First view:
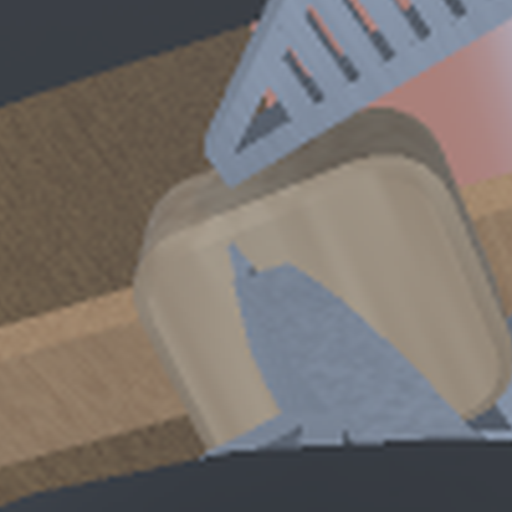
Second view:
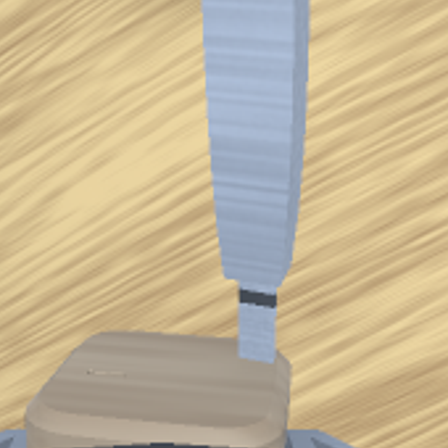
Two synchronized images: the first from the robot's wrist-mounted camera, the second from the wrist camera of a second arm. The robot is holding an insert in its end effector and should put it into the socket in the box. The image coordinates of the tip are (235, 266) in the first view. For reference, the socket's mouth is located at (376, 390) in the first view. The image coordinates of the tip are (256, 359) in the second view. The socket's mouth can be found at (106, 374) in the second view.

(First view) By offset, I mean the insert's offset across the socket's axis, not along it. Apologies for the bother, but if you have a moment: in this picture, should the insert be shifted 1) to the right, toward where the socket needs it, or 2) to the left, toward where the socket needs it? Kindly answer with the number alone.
1

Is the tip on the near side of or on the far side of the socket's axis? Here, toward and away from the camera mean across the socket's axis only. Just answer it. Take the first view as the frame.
Near side

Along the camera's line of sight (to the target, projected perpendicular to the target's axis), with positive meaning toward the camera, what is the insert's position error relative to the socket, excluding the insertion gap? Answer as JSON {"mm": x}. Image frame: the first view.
{"mm": 13.0}

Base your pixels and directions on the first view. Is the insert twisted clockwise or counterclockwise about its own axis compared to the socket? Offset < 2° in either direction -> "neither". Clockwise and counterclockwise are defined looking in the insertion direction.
Clockwise

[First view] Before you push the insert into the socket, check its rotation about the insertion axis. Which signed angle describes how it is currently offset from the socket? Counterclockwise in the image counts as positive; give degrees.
-11°

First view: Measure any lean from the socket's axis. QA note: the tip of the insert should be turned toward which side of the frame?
Right

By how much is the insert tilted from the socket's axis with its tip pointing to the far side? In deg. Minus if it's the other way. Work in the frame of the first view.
6

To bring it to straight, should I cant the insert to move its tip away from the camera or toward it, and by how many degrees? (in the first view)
Tip toward the camera, 6°
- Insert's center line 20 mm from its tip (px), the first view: (291, 335)
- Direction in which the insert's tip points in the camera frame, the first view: [-0.35, -0.24, 0.90]
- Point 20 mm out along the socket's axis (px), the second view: (105, 207)
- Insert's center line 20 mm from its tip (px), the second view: (258, 213)
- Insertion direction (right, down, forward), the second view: [-0.01, 0.95, 0.30]
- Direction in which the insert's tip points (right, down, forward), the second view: [0.06, 0.83, 0.56]
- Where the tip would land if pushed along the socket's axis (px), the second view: (256, 365)
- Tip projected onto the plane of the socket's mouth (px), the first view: (236, 262)
